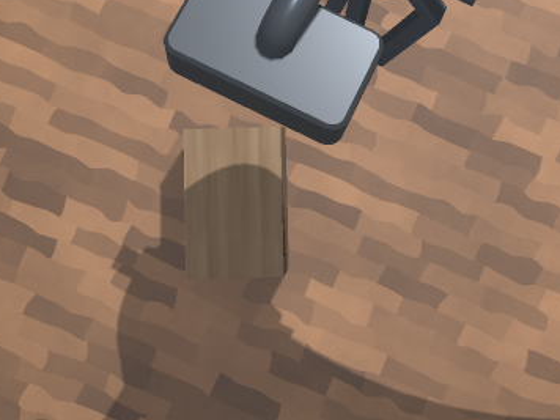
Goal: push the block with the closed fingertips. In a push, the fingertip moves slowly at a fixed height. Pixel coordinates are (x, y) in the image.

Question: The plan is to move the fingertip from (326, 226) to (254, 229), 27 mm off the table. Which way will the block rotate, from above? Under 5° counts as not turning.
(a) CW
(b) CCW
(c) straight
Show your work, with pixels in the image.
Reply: In the image, it goes mostly left.
The center of mass is at (237, 200).
The push's line passes below the center of mass.
Pushing left, below the center of mass, turns it clockwise.
Answer: a
